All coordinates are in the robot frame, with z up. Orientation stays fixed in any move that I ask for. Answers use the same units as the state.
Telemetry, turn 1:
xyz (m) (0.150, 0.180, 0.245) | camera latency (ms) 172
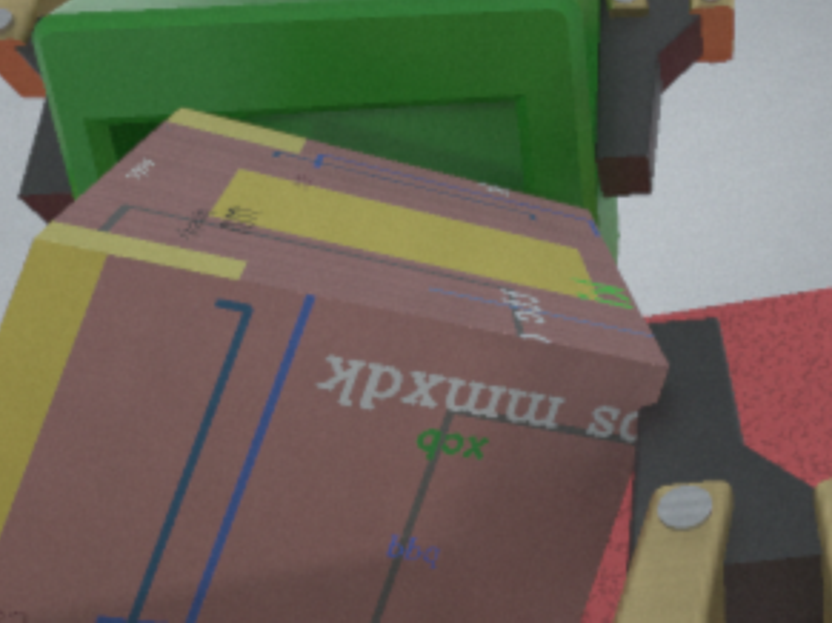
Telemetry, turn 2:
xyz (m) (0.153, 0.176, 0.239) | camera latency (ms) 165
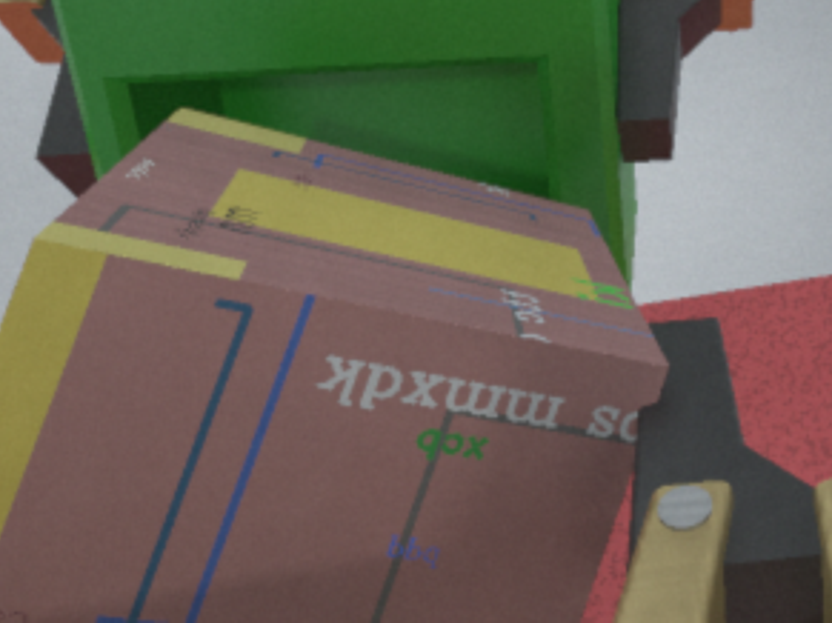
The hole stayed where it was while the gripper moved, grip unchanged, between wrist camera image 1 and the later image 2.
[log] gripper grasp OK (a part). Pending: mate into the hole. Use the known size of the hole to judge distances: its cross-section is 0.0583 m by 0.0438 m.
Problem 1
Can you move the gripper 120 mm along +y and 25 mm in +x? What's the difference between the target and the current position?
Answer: (0.025, 0.120, 0.000)
